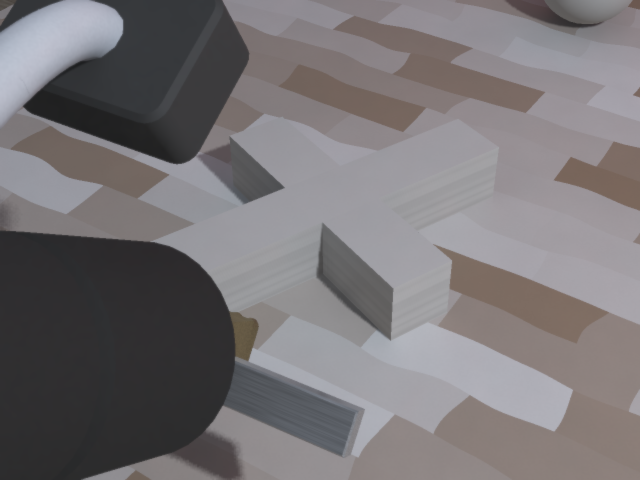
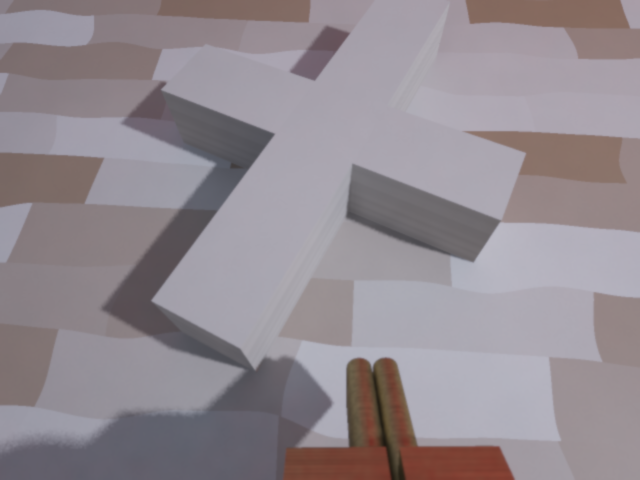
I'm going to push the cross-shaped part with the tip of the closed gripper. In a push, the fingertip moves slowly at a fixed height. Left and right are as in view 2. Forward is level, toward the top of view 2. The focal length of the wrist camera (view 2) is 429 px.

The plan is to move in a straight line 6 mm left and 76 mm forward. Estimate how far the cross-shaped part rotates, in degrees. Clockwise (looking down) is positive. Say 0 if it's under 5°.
0
